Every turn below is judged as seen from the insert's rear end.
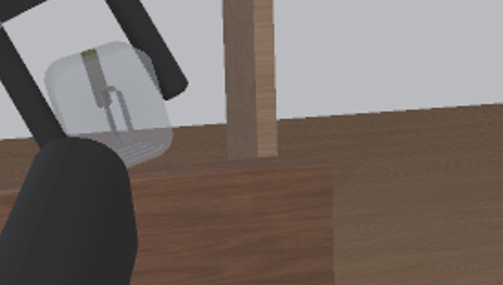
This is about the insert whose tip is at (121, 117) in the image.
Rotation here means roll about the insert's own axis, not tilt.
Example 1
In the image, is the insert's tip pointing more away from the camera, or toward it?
Toward
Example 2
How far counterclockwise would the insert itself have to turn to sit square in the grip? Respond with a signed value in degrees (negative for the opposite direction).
-9.8
